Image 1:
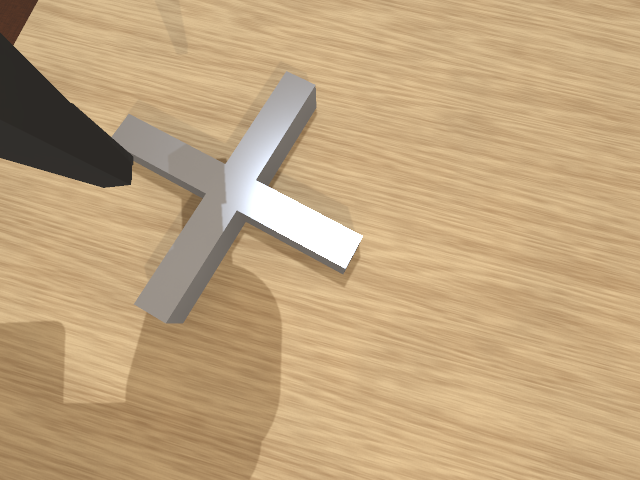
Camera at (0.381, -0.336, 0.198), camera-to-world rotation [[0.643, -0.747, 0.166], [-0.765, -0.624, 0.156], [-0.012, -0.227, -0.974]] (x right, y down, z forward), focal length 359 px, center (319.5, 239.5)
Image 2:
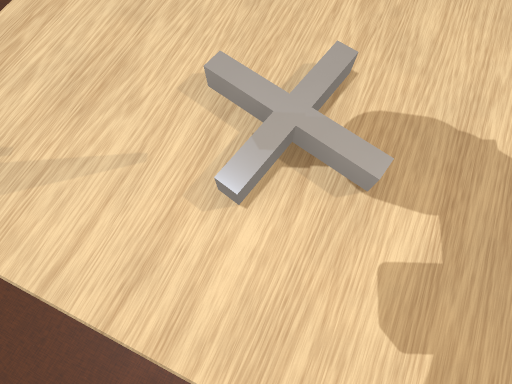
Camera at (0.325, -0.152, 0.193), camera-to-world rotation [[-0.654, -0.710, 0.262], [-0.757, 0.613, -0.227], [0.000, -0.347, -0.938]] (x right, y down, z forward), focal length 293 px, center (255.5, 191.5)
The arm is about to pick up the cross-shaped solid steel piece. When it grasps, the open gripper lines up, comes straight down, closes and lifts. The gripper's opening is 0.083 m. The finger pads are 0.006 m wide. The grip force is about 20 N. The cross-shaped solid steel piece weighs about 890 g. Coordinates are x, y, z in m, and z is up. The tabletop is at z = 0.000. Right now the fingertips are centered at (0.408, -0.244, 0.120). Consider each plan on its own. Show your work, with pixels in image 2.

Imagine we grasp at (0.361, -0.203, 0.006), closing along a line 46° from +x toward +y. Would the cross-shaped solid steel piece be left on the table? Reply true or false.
Open fingertips: (217, 201) and (340, 206)
Their height above the table: 0.006 m
Way in: clear.
The fingers overlap it by 0.016 m from their tips.
They only catch its edge, so the first finger pushes it aside.
Answer: true

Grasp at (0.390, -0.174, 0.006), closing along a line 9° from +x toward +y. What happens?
Open fingertips: (174, 164) and (265, 239)
Their height above the table: 0.006 m
Way in: clear.
Between the pads: nothing. They close 0.004 m to the side of it.
Answer: The fingers miss it, and close on air.
